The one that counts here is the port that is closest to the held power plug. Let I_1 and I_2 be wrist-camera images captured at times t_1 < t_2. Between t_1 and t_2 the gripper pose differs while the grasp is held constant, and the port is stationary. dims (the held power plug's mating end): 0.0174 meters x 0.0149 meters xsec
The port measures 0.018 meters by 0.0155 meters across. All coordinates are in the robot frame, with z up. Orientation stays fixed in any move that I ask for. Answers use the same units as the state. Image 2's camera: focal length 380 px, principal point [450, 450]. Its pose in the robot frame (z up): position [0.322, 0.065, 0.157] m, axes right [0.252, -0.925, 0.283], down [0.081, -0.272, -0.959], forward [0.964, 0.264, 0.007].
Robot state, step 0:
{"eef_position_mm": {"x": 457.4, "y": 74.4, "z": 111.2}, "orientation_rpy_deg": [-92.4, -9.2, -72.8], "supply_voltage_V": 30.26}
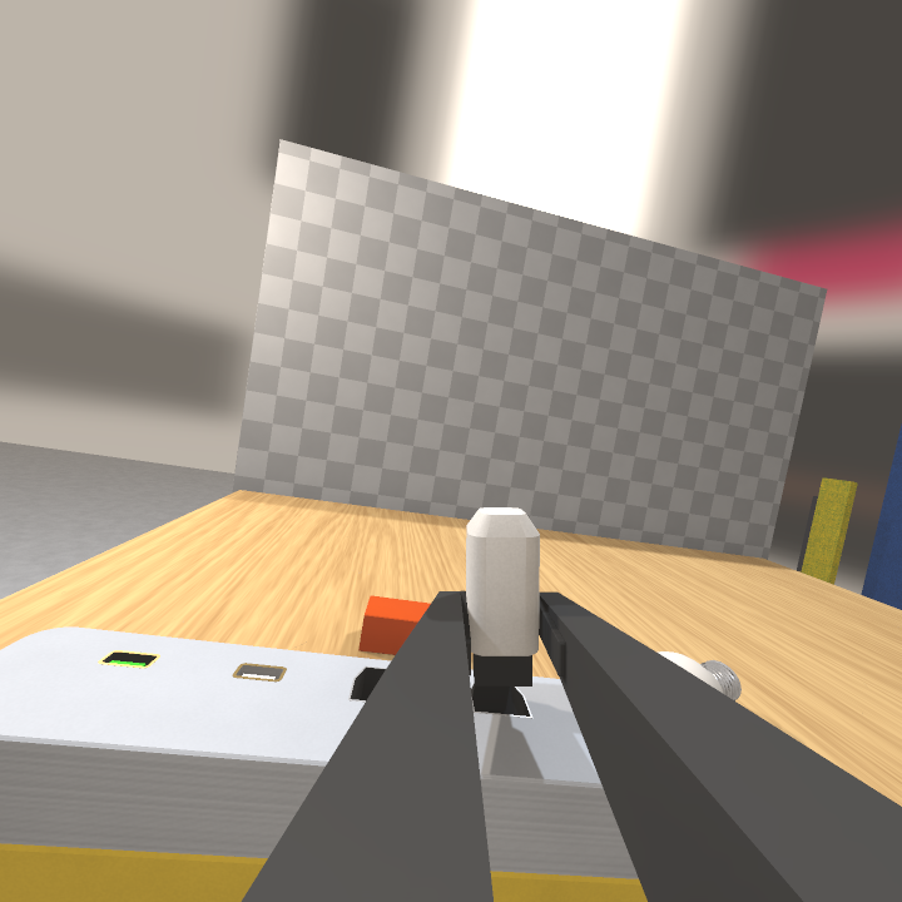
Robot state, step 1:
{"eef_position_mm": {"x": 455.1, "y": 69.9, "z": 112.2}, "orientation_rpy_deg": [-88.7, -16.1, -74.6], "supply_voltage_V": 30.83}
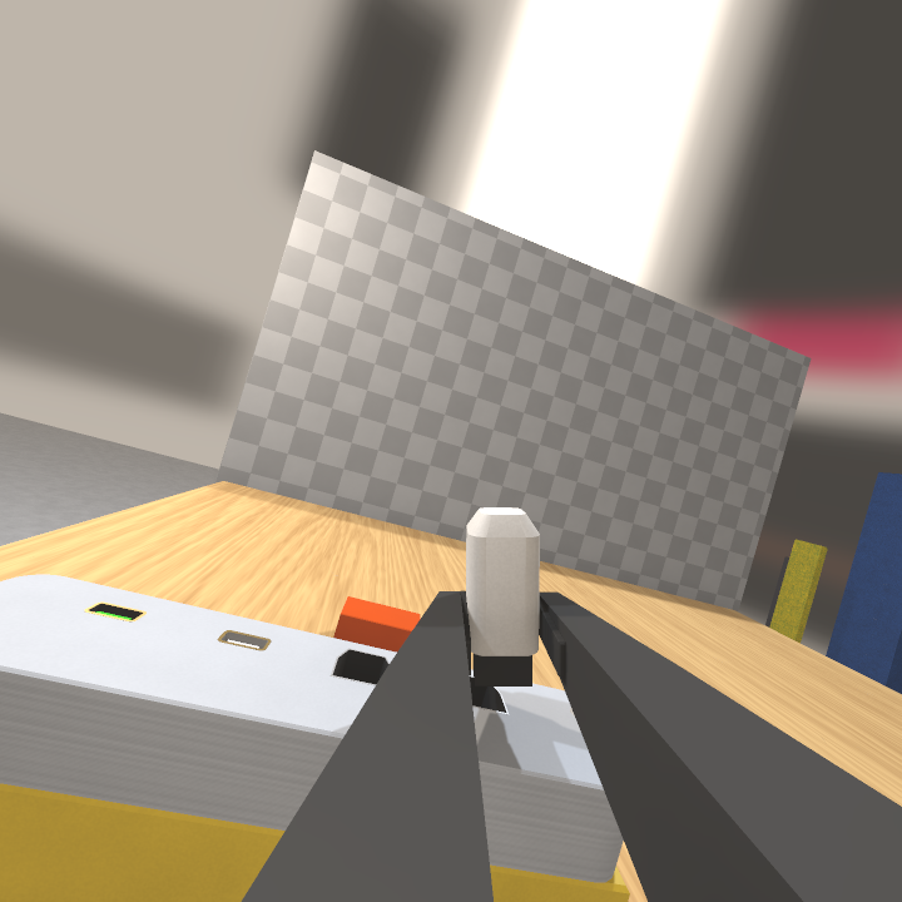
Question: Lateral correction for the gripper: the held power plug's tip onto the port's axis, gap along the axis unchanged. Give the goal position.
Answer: {"x": 458.3, "y": 75.6, "z": 112.2}
